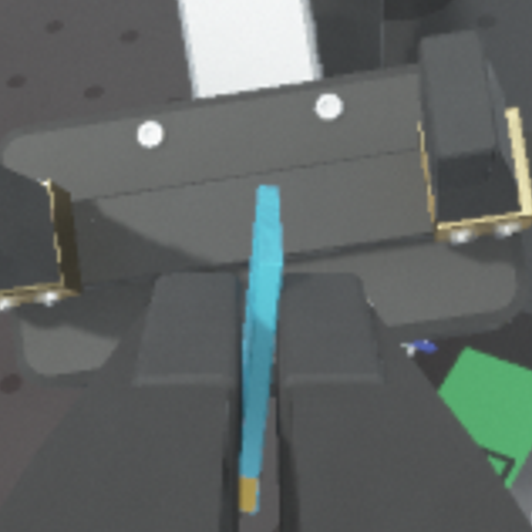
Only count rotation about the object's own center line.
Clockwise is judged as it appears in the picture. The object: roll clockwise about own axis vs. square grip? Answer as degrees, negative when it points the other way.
5.9
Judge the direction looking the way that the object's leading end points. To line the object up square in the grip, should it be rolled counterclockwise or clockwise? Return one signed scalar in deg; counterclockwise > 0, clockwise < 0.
5.9
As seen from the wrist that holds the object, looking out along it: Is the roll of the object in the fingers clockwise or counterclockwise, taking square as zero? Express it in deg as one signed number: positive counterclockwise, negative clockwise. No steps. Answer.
-5.9
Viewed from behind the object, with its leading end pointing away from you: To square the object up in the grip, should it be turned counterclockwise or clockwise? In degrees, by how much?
counterclockwise, 5.9 deg
